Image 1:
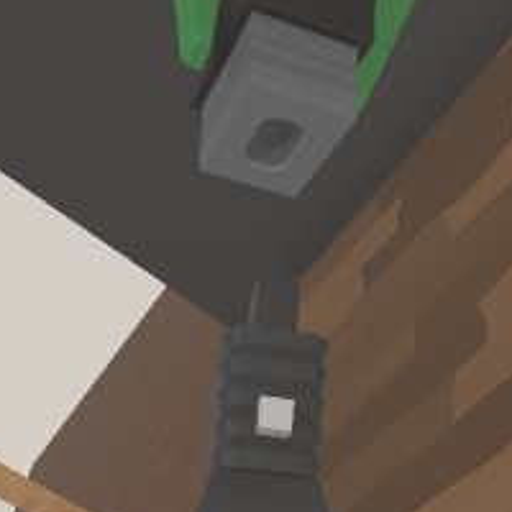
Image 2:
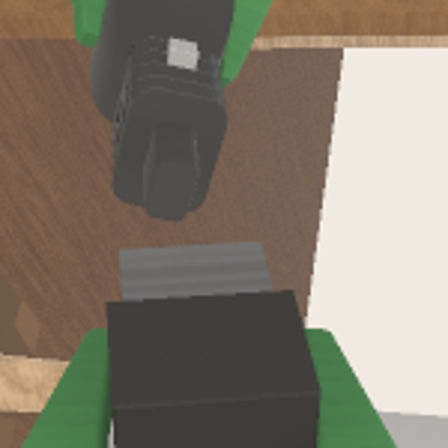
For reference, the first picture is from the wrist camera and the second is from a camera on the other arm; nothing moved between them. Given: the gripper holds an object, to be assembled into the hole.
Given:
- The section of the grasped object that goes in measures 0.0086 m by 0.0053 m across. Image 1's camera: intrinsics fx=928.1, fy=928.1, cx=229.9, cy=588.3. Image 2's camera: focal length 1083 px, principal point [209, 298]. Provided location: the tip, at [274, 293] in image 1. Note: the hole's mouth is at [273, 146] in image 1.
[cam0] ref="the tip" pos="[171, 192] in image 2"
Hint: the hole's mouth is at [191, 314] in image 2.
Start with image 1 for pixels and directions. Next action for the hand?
Swing the object's back end 2° right, pivoting on its tip. Turn it 15° clockwise, as seen from its back end. Move the object 0.9 mm left and 1.4 mm to the far side. Then slide it straight in.
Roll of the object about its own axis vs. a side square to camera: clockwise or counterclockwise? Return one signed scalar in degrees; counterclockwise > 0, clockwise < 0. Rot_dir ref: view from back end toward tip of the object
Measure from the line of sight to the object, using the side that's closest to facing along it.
-7
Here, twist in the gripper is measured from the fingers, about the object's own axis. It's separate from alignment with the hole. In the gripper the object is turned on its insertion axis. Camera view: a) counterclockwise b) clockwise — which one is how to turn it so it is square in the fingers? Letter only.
a
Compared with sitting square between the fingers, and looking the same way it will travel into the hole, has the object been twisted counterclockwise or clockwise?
clockwise
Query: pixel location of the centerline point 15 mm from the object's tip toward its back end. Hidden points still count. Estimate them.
[265, 409]
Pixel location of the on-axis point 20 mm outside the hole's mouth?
[267, 290]
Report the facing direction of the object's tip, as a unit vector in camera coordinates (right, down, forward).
[0.08, -0.97, 0.21]
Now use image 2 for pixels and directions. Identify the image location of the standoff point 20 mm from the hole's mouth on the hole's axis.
[175, 209]
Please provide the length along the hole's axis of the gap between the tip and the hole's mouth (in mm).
21.2
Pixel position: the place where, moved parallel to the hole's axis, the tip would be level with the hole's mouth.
[188, 301]
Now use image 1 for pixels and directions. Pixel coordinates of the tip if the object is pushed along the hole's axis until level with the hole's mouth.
[281, 138]
